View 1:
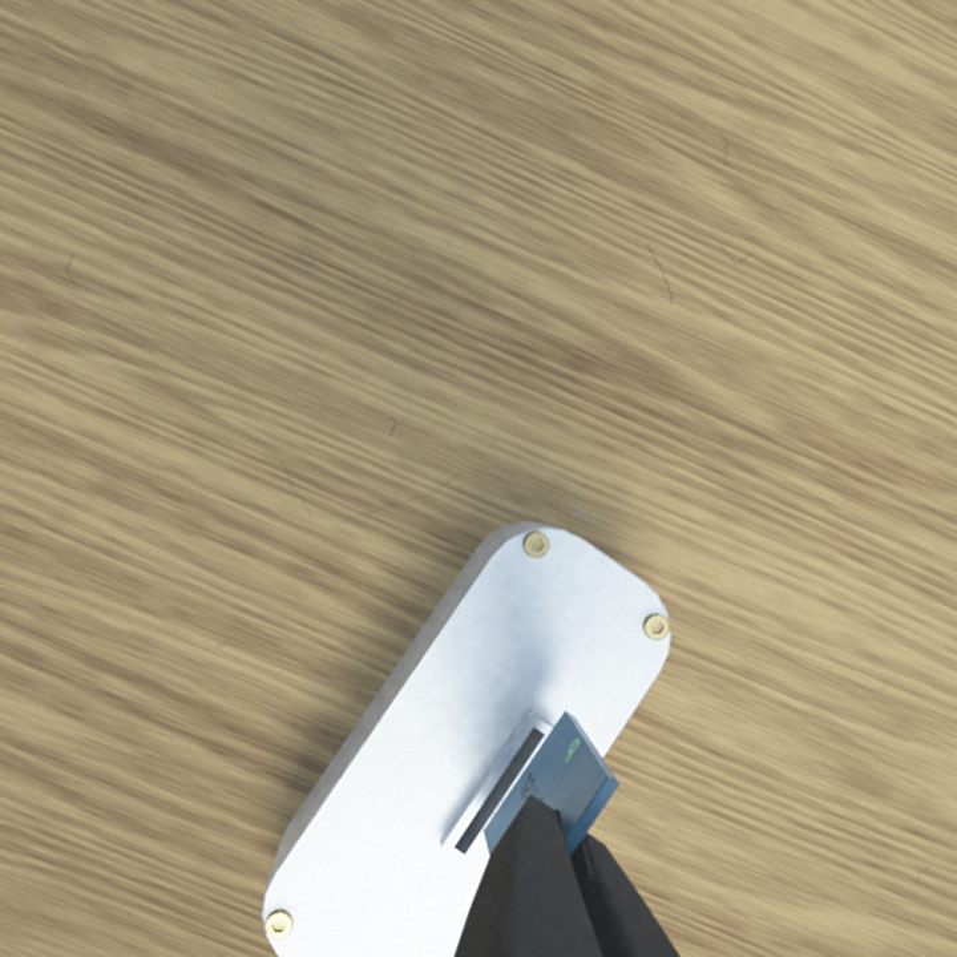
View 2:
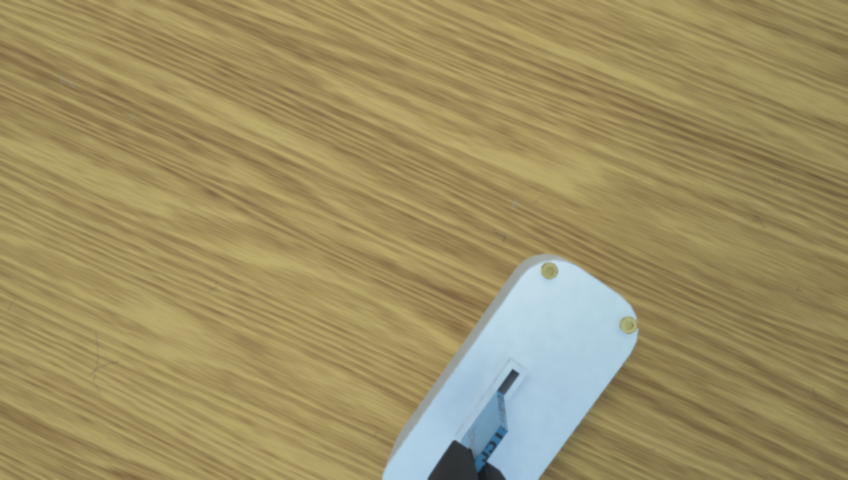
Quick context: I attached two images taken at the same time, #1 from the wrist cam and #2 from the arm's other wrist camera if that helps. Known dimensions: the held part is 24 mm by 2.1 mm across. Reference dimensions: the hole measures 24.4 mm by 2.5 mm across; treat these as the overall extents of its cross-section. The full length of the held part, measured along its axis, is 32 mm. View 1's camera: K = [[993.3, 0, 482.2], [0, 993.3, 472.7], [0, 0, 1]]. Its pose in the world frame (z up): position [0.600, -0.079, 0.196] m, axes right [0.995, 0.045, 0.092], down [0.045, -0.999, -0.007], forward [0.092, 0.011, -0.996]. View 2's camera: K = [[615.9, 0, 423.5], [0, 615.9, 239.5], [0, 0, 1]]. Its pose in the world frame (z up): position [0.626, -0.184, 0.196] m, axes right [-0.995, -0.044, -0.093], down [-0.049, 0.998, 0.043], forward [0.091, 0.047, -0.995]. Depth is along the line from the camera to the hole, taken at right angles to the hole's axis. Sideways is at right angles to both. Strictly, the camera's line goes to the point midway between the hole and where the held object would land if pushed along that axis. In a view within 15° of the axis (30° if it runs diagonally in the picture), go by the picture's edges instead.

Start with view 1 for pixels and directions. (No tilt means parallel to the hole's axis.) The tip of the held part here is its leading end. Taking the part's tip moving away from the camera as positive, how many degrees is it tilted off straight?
-3°
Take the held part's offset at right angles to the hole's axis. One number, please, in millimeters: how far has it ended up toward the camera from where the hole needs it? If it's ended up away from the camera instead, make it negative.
+2 mm
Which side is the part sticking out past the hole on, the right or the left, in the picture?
right
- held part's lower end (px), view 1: (529, 773)
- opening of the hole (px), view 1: (499, 790)
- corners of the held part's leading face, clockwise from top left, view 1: (564, 709), (575, 716), (493, 837), (482, 830)
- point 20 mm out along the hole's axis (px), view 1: (514, 832)
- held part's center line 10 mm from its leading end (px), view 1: (538, 795)
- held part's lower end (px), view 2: (474, 428)
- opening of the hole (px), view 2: (490, 406)
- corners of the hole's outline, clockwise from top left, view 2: (512, 368), (520, 373), (468, 444), (461, 439)
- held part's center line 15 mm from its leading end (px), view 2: (473, 447)
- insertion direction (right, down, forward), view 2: [0.09, -0.04, 0.99]
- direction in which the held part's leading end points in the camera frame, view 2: [0.10, 0.00, 1.00]
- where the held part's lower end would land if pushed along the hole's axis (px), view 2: (474, 422)
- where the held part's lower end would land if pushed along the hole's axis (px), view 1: (524, 764)
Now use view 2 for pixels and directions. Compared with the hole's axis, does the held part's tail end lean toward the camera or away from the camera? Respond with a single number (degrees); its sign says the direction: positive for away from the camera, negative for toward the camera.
-3
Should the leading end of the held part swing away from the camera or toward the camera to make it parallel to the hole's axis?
toward
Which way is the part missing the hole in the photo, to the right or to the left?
It's missing it to the left.
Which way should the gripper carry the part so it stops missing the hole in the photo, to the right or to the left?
It should carry it to the right.
